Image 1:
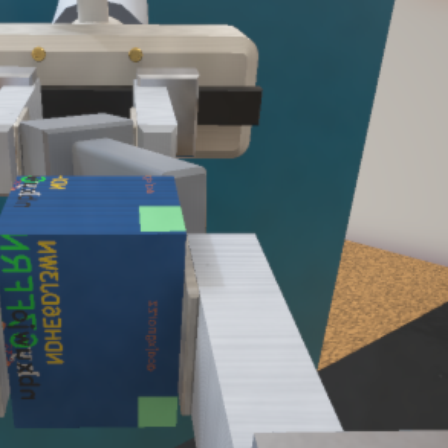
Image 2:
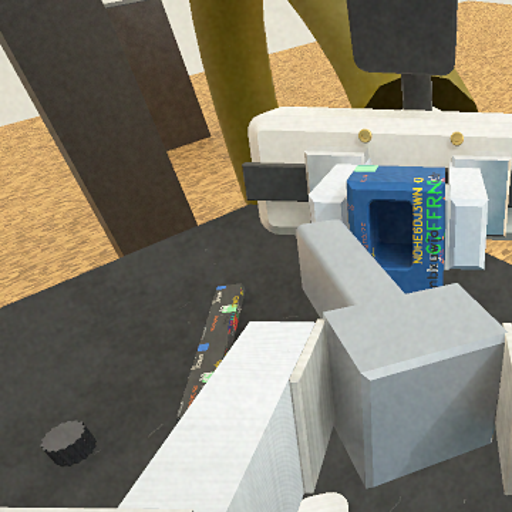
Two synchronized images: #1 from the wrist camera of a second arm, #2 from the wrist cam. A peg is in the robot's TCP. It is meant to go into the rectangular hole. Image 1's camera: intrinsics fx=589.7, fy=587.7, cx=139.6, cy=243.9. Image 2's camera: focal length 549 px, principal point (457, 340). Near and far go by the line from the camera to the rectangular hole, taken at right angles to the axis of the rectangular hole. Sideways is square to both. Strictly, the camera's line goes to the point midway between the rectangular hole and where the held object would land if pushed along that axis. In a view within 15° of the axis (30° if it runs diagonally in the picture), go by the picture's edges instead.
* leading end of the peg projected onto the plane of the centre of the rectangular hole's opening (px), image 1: (194, 248)

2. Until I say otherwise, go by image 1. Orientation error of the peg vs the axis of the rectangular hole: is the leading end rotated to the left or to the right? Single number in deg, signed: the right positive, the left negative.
29

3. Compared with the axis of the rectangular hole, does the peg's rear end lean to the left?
yes
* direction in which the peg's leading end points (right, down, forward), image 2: [-0.48, -0.54, 0.69]
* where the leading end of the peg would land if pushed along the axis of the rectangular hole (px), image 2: (331, 236)

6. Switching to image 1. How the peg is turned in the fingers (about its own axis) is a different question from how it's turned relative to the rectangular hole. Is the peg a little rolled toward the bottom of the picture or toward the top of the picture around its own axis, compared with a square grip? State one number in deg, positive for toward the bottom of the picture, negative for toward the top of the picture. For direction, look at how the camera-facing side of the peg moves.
2
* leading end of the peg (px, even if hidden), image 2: (320, 254)
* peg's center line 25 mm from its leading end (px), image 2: (358, 305)
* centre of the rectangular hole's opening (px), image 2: (391, 236)

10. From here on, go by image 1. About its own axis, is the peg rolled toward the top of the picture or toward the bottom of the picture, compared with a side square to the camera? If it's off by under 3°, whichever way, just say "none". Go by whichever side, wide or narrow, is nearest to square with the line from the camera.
down
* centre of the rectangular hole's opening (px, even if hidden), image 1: (105, 245)
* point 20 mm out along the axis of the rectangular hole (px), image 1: (107, 200)

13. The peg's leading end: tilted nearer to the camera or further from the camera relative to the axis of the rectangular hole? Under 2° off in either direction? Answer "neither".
nearer

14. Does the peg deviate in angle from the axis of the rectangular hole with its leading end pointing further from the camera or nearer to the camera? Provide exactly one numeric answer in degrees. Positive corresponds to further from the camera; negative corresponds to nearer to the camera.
-6

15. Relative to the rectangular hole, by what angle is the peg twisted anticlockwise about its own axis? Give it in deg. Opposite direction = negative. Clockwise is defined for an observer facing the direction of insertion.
0
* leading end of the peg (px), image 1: (186, 214)
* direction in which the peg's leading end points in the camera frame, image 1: [0.50, 0.29, -0.82]

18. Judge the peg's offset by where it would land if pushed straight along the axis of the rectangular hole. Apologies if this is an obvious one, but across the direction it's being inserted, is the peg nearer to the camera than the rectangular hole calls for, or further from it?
further
